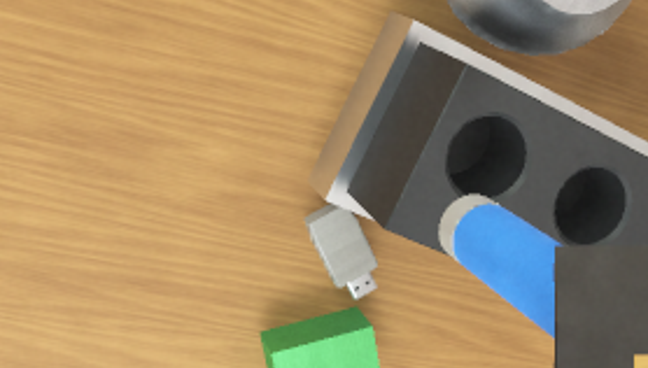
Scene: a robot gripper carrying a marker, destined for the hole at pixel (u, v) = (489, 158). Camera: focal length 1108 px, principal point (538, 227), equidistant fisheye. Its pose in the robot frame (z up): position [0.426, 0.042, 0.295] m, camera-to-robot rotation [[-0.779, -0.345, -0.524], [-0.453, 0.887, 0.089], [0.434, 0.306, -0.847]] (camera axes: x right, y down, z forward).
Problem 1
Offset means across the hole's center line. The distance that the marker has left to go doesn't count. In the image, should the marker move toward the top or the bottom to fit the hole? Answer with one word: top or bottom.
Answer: top
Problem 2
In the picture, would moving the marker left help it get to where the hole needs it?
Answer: No
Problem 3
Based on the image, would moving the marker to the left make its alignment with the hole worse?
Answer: Yes
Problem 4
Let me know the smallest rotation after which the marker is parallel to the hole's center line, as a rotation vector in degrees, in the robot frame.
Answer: [-2, 0, 0]
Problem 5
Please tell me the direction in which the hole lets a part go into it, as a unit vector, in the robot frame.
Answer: [0.00, 0.00, -1.00]
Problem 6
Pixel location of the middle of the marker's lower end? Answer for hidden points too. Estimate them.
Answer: (469, 226)
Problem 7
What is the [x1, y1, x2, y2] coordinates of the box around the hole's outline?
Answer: [449, 117, 528, 200]
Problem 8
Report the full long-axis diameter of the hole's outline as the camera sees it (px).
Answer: 86
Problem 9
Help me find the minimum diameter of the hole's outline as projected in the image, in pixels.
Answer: 75
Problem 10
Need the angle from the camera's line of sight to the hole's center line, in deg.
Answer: 28
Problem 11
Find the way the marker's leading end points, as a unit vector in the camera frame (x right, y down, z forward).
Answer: [-0.45, -0.28, 0.85]
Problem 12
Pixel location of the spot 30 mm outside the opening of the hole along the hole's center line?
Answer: (542, 192)
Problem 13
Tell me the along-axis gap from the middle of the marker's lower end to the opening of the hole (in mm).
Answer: 30.8
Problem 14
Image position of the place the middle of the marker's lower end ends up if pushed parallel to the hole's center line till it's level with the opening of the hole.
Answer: (420, 187)
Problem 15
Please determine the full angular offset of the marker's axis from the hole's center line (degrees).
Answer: 2
